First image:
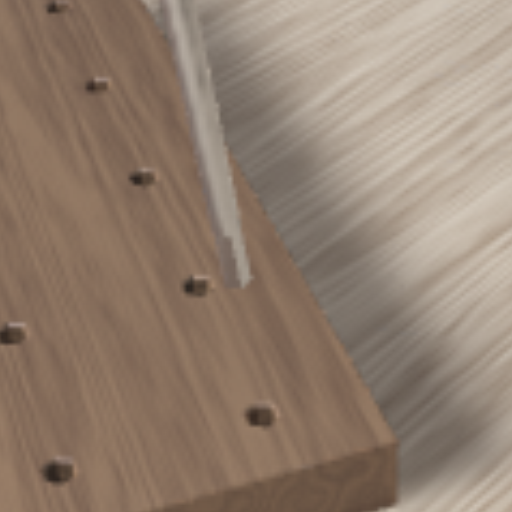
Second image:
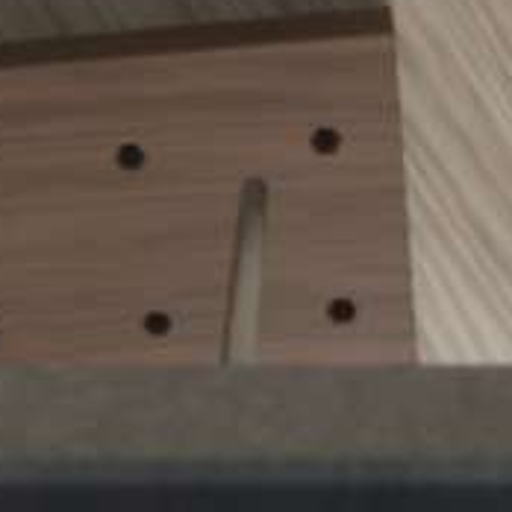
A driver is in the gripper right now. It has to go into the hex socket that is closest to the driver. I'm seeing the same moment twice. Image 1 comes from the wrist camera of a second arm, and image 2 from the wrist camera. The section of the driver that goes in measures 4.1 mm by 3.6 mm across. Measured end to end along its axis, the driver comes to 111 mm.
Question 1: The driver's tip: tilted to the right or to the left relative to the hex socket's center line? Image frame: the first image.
right
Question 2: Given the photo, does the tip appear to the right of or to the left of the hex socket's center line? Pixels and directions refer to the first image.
left
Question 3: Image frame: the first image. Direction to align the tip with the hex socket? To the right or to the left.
right
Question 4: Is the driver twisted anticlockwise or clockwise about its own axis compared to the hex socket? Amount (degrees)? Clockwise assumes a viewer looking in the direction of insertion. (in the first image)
Can't tell exactly from this view: somewhere between 25.0 degrees clockwise and 3.0 degrees anticlockwise. I'd look again from closer, or from another side.
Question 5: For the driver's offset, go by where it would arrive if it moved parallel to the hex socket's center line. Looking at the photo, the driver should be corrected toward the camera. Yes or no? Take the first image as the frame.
Yes
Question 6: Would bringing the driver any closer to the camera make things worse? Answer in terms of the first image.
No
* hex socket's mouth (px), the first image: [261, 414]
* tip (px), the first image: [237, 280]
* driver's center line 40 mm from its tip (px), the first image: [187, 46]
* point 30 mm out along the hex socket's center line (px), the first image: [253, 257]
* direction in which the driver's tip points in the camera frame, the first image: [0.16, 0.69, 0.70]
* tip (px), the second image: [254, 187]
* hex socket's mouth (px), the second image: [325, 140]
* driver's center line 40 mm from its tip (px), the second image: [238, 351]
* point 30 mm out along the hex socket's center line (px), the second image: [323, 220]
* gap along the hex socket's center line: 17.8 mm
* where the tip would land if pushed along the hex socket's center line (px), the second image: [261, 142]
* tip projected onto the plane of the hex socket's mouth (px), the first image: [243, 369]
